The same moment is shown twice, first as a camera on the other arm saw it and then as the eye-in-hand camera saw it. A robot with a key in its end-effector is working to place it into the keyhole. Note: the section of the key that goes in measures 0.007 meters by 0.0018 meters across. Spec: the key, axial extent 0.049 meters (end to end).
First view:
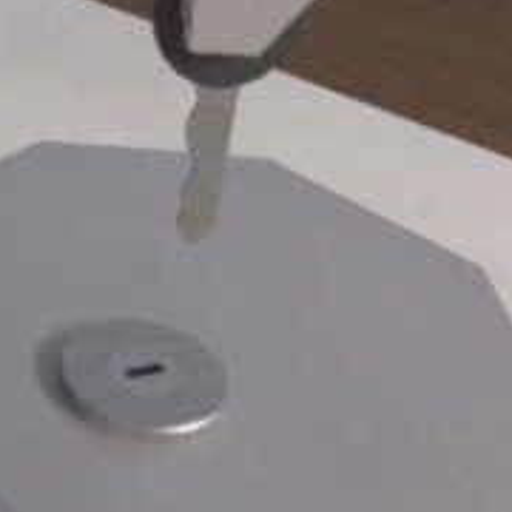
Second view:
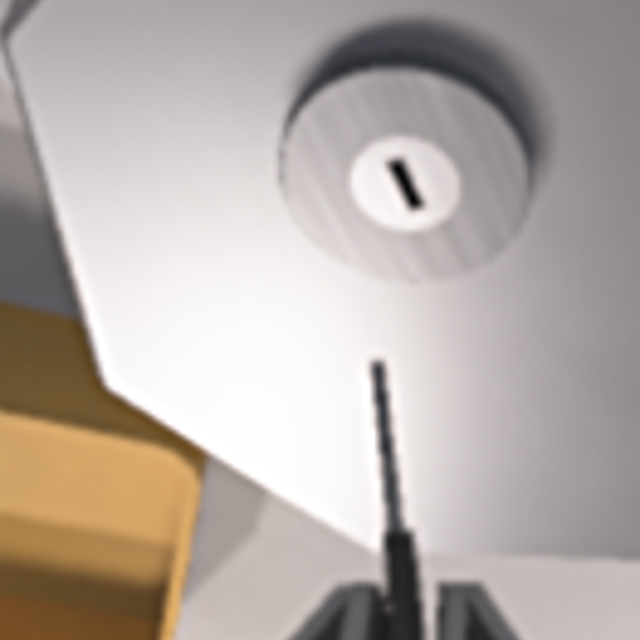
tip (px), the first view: (189, 240)
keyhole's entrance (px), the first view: (144, 371)
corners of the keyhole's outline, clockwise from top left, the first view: (122, 370), (159, 362), (166, 371), (129, 379)
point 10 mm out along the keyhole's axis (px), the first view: (155, 328)
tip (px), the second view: (377, 366)
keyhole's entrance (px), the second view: (405, 184)
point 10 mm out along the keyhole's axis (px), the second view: (401, 237)
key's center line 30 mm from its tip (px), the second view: (401, 584)
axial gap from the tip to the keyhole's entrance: 30 mm
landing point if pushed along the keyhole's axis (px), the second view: (395, 193)
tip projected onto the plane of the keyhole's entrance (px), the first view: (153, 376)

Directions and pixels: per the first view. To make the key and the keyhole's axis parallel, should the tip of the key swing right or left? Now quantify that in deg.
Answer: left, 5 degrees

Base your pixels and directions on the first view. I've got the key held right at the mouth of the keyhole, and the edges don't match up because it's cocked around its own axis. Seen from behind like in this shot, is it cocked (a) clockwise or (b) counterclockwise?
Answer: a

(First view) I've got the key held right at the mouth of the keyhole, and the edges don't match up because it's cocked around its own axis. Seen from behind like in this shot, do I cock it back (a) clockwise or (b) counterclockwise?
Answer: b

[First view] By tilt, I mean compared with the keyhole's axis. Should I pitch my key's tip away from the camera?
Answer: Yes.

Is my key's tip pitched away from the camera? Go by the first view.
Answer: No.

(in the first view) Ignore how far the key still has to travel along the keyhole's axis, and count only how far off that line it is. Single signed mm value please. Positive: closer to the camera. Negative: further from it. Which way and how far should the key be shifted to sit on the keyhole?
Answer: -1

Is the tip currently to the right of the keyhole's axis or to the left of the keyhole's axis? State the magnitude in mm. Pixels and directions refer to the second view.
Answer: left, 1 mm

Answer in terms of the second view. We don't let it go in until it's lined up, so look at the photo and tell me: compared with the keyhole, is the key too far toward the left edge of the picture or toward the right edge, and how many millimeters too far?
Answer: Toward the left edge, 1 mm

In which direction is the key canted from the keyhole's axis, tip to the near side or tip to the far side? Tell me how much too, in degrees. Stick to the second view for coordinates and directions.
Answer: far side, 3 degrees

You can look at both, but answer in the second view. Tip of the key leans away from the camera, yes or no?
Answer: Yes
